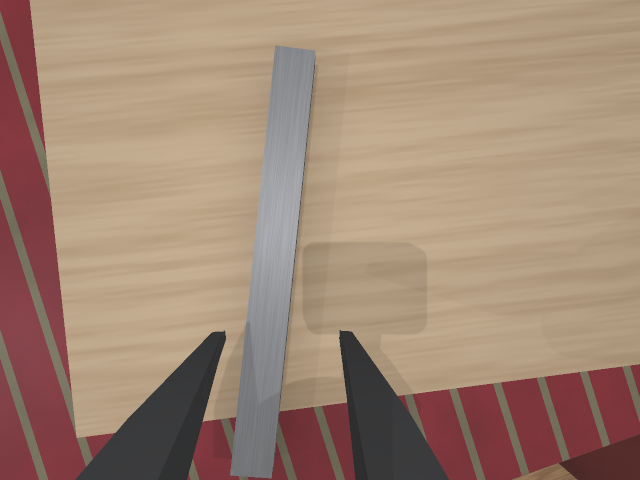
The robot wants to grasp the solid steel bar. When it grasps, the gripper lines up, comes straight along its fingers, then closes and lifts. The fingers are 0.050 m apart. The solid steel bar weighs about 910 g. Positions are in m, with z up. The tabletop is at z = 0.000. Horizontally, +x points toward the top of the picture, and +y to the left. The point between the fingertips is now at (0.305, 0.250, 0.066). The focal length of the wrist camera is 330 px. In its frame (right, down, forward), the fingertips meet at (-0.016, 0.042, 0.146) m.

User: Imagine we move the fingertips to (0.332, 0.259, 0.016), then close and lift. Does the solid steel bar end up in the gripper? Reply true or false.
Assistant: true

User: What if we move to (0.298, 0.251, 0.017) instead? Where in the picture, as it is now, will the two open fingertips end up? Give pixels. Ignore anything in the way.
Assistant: (243, 323) and (328, 323)

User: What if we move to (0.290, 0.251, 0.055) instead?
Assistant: (228, 359) and (333, 358)

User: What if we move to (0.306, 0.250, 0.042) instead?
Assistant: (237, 319) and (334, 319)

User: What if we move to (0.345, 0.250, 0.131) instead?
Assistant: (156, 243) and (362, 244)

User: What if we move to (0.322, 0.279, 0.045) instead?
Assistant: (177, 288) and (278, 288)

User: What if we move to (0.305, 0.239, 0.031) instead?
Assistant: (261, 316) and (352, 316)

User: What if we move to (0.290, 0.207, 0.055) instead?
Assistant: (321, 358) and (424, 357)

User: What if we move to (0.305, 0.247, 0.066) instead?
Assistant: (232, 334) and (345, 334)
